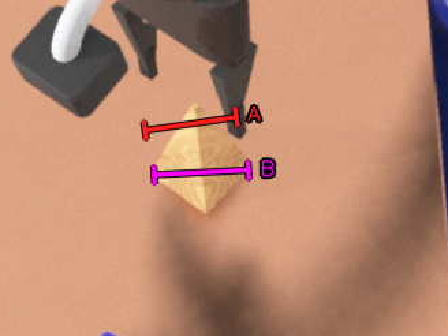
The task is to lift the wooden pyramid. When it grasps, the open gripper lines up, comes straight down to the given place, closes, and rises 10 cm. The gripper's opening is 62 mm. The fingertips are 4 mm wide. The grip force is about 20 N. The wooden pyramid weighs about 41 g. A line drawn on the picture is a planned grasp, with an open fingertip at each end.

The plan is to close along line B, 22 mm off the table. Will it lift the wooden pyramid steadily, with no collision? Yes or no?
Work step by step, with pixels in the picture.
Open fingertips: (154, 174) and (248, 170)
Way in: clear.
The fingers overlap it by 27 mm from their tips.
They meet a corner or a slope.
That's too steep for friction to hold.
Answer: No
